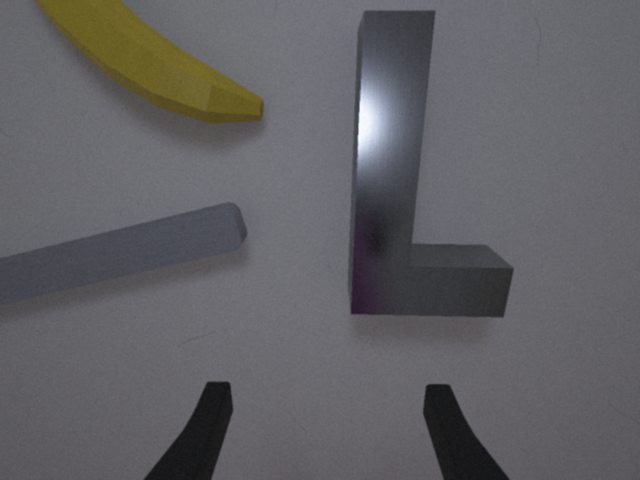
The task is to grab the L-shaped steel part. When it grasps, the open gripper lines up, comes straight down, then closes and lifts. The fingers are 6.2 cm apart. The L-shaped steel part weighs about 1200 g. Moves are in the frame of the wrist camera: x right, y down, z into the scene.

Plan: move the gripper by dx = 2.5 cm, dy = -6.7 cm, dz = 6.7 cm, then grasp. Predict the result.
It's held firmly, and lifts cleanly.

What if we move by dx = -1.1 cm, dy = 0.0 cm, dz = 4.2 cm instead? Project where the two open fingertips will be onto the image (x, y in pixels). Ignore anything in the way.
(230, 354) and (370, 356)
